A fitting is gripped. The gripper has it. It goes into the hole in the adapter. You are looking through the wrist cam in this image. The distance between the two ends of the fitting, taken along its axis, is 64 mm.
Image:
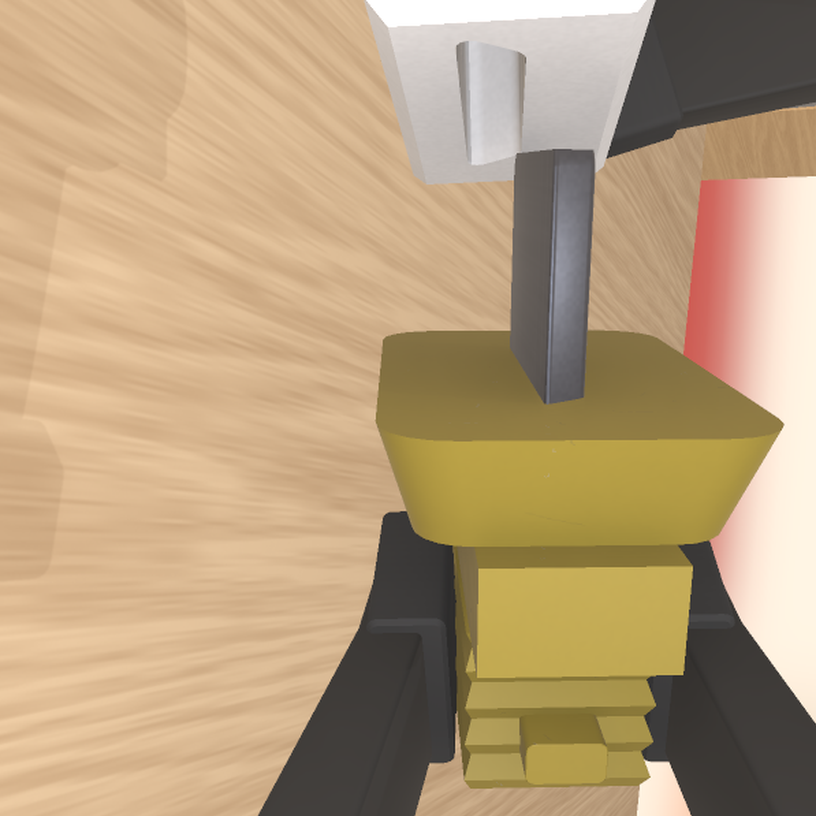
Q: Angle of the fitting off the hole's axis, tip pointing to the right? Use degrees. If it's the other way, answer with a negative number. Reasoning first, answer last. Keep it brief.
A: Tip at (552, 151)
50 mm back along its center line: (536, 592)
If it were straight, that would be at (564, 631)
The difference has a component of 24.8 px to the left
At about 9.0 px/mm, that's 24.8 / 9.0 = 2.8 mm
Its rear end leans asin(2.8 / 50) = 3° that way, so its tip points to the right
Final answer: 3

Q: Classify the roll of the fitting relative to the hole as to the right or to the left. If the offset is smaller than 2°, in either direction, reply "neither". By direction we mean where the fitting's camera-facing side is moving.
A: Right

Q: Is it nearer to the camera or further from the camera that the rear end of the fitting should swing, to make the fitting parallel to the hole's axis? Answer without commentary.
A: Nearer
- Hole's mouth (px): (492, 111)
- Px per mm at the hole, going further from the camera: 3.6
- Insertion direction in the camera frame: [-0.02, -1.00, 0.01]
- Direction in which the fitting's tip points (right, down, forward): [0.00, -0.95, -0.31]
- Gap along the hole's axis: 4.9 mm
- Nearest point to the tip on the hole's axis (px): (493, 158)
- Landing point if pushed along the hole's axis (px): (551, 104)
